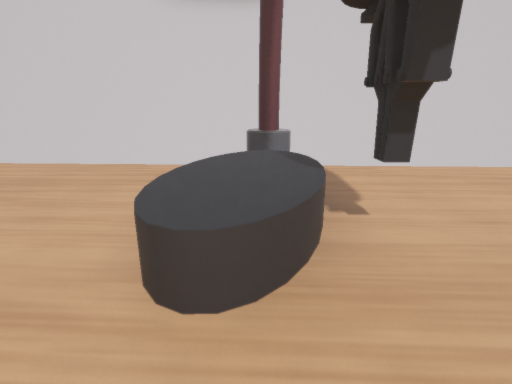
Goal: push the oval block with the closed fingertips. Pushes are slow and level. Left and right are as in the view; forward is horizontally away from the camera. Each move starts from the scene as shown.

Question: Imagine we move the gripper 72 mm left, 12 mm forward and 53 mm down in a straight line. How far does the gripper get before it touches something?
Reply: About 33 mm

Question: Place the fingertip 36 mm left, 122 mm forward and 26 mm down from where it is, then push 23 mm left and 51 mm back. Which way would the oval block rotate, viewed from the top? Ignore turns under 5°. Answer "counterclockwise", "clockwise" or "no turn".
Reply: no turn

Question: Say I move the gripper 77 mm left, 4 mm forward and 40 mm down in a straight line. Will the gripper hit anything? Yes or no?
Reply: Yes

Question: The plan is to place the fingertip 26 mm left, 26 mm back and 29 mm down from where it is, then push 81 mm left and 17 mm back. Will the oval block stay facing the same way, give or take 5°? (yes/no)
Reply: no

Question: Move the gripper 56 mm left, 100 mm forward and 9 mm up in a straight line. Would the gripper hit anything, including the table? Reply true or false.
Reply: false

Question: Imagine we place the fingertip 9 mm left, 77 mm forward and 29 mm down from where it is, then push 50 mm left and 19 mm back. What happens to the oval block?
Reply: It slides, and turns counterclockwise by about 15° (seen from above).

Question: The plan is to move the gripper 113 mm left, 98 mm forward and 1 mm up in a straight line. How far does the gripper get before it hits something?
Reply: All the way

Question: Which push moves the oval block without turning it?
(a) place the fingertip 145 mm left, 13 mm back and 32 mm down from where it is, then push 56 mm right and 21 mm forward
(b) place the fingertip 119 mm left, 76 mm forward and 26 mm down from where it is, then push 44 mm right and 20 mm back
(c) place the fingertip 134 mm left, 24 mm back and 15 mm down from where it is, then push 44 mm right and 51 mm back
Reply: (a)

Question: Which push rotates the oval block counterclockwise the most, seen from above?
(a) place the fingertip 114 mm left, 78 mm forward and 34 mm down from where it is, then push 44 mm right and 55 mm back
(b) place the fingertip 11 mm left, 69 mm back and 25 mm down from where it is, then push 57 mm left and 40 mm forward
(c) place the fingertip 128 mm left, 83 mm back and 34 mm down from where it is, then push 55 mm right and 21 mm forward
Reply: (c)

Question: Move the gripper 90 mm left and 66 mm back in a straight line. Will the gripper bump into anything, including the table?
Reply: No

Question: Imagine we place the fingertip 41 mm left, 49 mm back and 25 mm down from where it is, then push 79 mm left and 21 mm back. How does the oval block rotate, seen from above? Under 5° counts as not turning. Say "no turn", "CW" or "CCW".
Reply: CW

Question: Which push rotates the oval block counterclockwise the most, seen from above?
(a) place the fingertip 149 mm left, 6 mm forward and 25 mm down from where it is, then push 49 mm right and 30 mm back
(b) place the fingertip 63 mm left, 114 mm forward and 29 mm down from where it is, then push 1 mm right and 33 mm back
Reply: (a)
